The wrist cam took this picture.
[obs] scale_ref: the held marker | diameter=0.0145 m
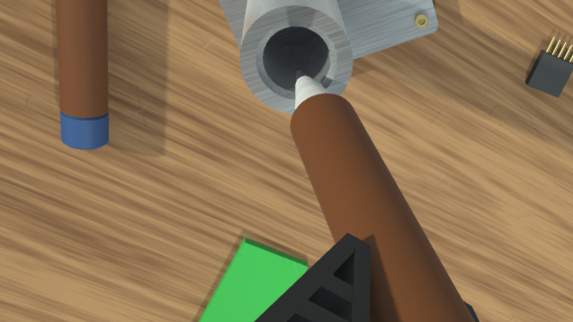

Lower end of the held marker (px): (299, 72)
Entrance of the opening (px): (297, 61)
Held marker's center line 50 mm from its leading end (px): (351, 181)
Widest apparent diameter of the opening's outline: 69 px
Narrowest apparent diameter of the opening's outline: 65 px
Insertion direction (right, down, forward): [-0.19, -0.47, 0.86]
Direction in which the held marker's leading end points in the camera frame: [-0.34, -0.55, 0.76]
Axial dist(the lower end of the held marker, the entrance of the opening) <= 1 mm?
Yes
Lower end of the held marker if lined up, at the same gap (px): (297, 62)
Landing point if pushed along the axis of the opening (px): (299, 72)
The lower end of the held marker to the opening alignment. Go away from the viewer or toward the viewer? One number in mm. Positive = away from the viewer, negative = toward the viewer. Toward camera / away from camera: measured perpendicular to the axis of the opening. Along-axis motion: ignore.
-3
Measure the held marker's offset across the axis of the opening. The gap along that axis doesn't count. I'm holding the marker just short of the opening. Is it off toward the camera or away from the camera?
It's off away from the camera.
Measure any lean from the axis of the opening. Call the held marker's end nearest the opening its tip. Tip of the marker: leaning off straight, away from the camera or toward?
Toward
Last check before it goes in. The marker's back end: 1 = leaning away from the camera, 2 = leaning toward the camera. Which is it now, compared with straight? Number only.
1
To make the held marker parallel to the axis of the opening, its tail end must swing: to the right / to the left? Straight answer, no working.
Left
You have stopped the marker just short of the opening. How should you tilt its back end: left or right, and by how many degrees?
Left, 9.3°
